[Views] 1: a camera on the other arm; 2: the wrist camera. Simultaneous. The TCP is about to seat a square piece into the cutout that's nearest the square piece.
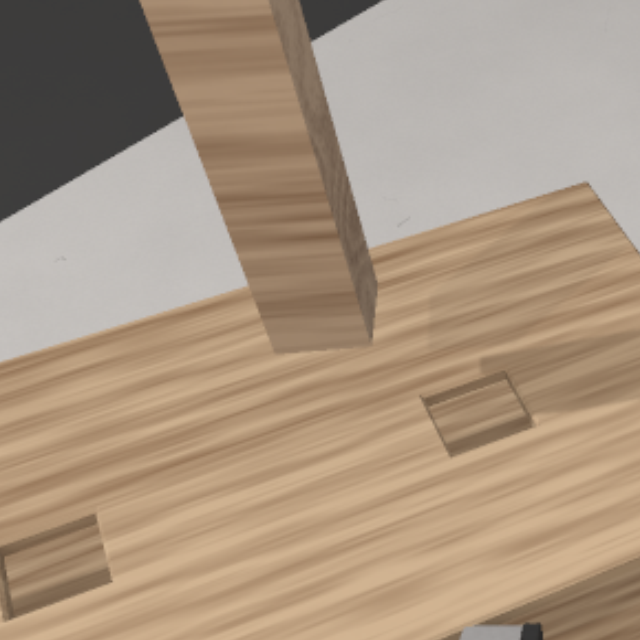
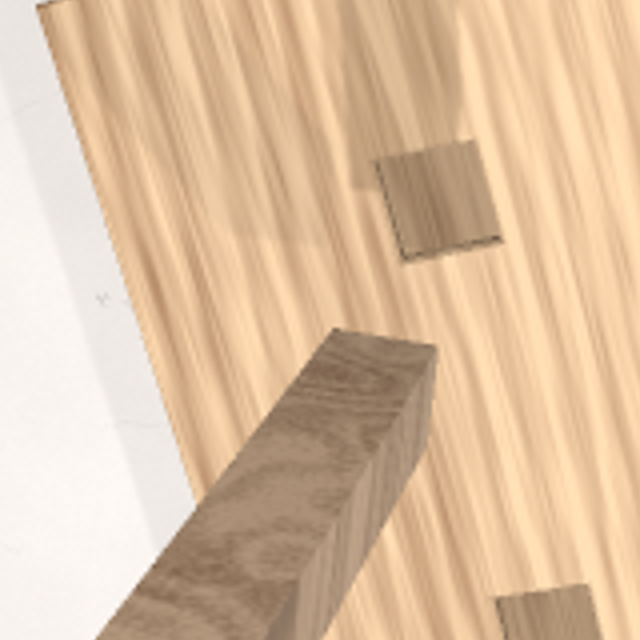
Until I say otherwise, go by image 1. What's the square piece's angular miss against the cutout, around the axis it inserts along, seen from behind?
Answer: 21 degrees clockwise

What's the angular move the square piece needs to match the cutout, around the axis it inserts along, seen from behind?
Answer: 21 degrees counterclockwise

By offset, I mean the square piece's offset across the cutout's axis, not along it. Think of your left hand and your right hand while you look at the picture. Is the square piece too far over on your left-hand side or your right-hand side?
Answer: It's too far over on the left-hand side.

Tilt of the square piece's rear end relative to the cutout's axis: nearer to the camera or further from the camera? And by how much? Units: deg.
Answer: 1 deg further

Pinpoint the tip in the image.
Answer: [327, 318]

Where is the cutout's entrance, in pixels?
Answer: [479, 409]

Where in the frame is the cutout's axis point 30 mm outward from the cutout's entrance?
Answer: [439, 220]

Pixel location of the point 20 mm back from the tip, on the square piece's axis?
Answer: [280, 173]

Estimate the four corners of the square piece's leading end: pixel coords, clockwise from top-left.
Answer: [286, 291], [378, 284], [371, 346], [275, 354]

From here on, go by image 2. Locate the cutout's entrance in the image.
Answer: [436, 201]

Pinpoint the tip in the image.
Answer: [380, 387]

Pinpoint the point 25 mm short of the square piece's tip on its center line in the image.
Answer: [316, 487]

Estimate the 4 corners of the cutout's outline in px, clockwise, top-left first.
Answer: [373, 163], [472, 140], [500, 240], [401, 261]

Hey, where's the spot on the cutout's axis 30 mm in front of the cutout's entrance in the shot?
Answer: [378, 288]

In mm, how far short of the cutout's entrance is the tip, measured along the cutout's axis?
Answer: 16.0 mm

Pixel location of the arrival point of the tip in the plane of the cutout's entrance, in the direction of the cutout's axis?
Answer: [411, 334]

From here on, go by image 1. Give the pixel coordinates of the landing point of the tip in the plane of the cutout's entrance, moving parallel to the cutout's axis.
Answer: [358, 411]

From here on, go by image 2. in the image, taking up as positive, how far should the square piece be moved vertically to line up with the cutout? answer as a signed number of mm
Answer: +15.0 mm

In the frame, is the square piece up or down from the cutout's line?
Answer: It's down from the line in the frame.

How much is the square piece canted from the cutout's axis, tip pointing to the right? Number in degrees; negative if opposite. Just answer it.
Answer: 1
